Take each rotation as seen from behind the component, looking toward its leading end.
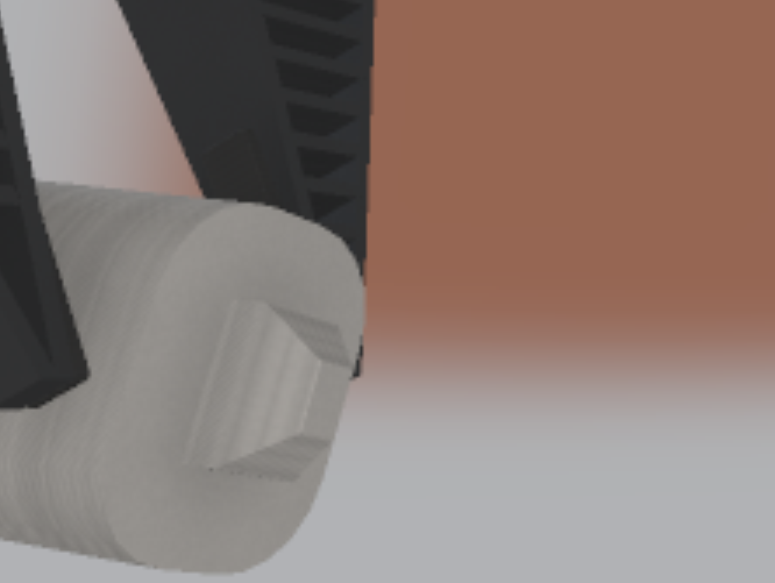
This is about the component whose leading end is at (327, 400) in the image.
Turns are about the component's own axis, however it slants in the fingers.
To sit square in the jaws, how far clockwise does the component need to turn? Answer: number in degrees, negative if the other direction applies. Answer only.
11.0

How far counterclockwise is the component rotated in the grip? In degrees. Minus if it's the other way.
11.0
